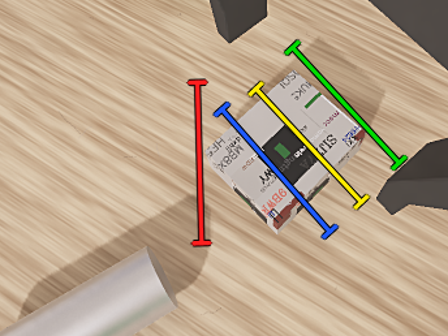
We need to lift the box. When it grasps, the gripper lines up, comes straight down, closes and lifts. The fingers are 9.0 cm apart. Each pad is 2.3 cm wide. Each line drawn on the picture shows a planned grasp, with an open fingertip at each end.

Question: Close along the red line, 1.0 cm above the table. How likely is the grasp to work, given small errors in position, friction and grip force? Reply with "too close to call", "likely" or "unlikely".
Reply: unlikely
